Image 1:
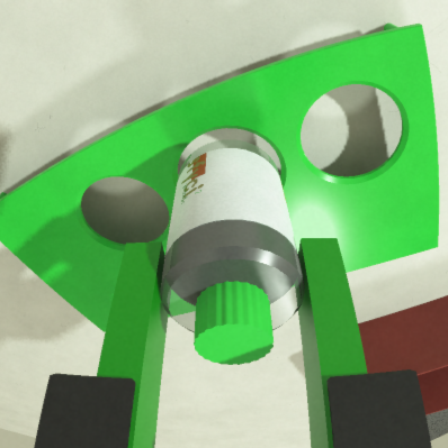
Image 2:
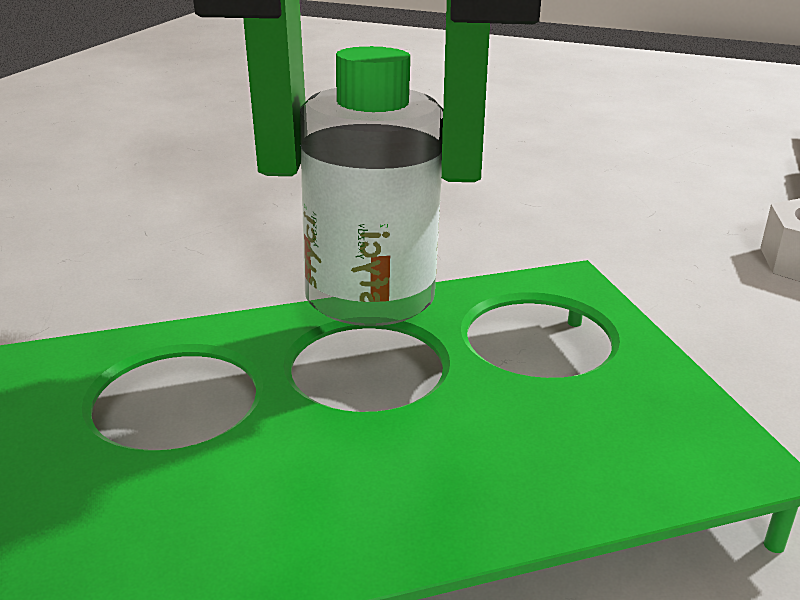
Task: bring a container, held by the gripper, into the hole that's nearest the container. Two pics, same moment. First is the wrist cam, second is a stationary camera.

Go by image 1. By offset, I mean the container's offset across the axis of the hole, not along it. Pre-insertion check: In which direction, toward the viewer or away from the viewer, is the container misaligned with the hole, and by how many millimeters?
Toward the viewer, 8.4 mm

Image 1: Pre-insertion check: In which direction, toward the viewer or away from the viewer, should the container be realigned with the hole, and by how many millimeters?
Away from the viewer, 8.4 mm

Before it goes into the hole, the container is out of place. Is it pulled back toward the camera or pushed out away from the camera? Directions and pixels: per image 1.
Pulled back

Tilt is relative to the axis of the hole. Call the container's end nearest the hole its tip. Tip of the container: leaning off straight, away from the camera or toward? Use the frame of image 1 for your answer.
Away
